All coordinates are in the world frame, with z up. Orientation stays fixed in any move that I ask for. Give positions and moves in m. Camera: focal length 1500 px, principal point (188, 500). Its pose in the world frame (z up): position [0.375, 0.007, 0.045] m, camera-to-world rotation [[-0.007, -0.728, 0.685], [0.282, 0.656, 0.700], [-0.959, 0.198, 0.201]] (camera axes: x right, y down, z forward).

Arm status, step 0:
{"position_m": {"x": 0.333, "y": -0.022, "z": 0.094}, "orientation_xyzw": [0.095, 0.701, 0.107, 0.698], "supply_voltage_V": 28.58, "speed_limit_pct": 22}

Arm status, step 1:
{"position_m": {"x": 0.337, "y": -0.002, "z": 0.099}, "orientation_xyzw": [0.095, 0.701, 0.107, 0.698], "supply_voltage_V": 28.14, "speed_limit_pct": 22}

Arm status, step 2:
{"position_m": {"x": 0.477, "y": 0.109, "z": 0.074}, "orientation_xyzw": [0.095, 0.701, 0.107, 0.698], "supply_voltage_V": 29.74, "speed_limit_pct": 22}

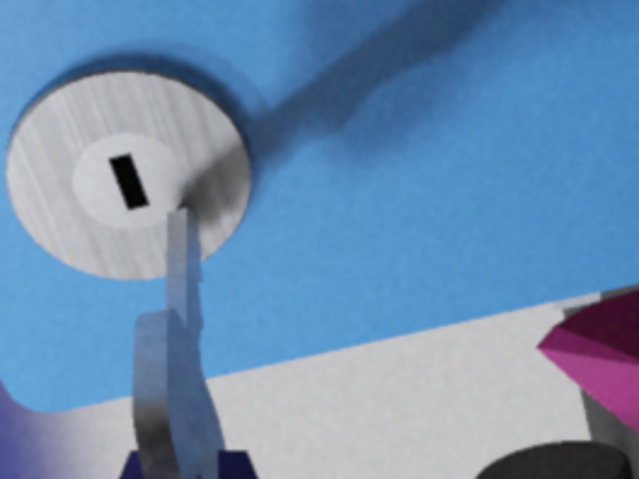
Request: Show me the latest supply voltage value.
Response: 29.74 V
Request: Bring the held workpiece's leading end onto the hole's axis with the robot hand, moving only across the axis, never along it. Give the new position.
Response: {"x": 0.477, "y": 0.102, "z": 0.079}
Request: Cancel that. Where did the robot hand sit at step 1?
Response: {"x": 0.337, "y": -0.002, "z": 0.099}
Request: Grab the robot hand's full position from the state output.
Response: {"x": 0.477, "y": 0.109, "z": 0.074}
